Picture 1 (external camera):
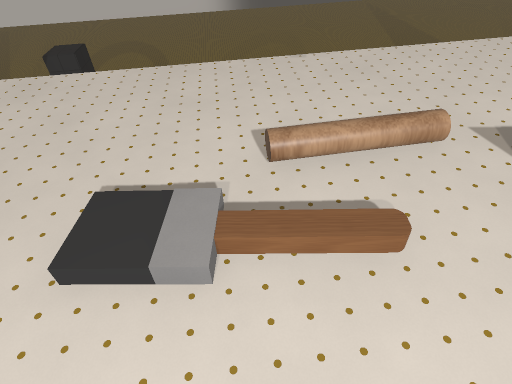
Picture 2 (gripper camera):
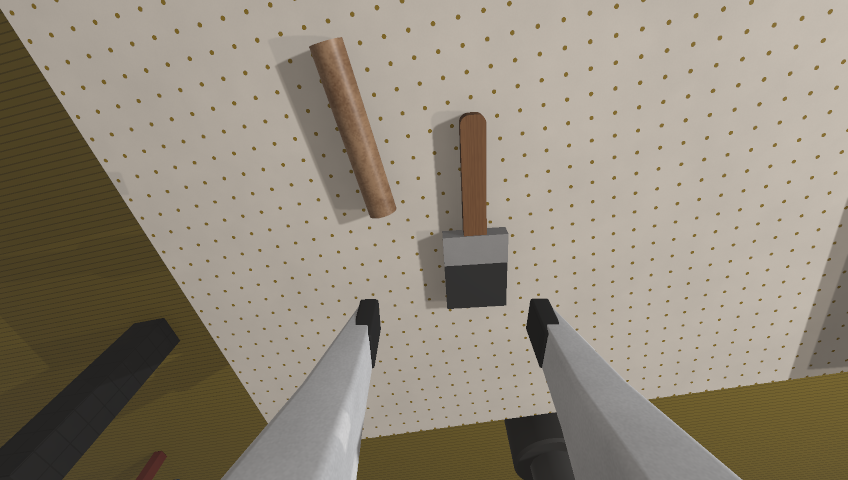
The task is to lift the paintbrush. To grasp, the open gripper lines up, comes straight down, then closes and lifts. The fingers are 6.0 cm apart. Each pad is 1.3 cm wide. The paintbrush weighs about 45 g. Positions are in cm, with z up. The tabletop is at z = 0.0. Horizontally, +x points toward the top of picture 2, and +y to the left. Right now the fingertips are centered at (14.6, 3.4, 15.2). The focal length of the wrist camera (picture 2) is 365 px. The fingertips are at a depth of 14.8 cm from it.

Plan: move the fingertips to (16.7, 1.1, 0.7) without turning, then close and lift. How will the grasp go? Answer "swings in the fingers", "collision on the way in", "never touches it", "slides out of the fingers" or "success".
success

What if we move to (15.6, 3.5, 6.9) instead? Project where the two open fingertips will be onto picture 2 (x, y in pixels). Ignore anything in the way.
(393, 211) and (493, 210)

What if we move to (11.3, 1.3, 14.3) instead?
(430, 358) and (558, 358)

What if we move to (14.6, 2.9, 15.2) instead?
(392, 314) and (540, 314)
